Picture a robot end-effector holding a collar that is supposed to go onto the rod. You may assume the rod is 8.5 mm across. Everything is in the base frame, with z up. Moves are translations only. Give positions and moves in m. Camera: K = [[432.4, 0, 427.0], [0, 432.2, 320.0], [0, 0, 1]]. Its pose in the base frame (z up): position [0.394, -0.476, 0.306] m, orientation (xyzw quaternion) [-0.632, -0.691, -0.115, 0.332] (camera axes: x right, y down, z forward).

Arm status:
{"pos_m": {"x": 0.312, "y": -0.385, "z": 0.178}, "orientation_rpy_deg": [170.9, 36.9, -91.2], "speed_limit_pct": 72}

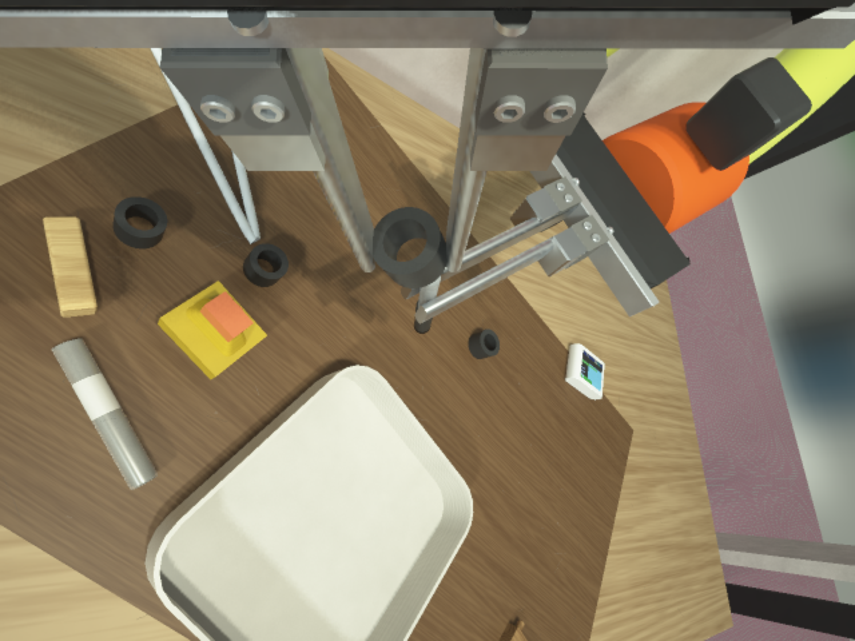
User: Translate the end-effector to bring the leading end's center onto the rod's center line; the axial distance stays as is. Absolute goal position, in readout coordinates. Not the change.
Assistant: {"x": 0.317, "y": -0.379, "z": 0.181}

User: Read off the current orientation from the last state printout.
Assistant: [170.9, 36.9, -91.2]
